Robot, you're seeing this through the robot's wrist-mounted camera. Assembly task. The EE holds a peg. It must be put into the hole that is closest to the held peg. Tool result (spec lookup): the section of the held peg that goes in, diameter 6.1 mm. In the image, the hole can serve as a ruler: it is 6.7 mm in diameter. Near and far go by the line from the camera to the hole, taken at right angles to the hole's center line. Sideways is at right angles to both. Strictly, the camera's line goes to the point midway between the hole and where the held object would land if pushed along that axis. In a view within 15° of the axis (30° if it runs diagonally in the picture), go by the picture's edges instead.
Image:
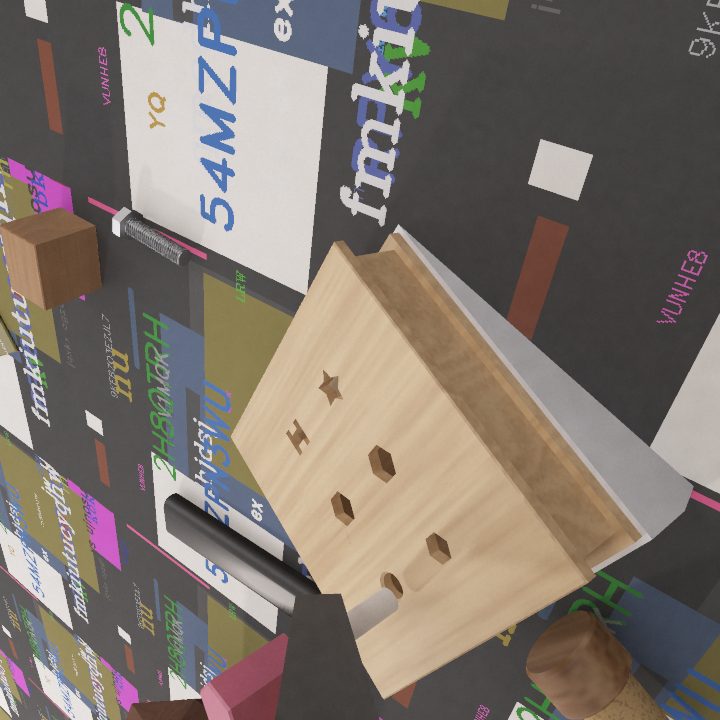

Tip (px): (389, 599)
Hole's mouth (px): (391, 587)
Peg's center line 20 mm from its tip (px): (324, 644)
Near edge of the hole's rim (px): (398, 582)
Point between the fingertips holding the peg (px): (317, 632)
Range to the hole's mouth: 17.1 cm
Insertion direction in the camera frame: [0.73, -0.22, 0.64]
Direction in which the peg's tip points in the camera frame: [0.74, -0.27, 0.62]
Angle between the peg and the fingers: 53°
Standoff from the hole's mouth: 3.6 mm
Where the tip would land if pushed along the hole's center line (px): (399, 592)
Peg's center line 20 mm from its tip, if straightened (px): (324, 641)
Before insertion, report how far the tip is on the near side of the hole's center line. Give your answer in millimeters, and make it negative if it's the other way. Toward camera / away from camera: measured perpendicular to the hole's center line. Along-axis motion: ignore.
1.8
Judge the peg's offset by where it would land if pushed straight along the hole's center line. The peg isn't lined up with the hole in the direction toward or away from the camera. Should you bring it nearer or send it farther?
Farther
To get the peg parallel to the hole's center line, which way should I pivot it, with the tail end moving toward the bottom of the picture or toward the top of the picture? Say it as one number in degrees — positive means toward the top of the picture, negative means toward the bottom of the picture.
2
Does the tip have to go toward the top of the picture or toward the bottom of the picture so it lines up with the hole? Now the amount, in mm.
2.1 mm up
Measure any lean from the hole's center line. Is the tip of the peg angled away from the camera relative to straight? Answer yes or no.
no
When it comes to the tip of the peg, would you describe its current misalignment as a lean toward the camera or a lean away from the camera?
Toward
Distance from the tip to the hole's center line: 2.8 mm
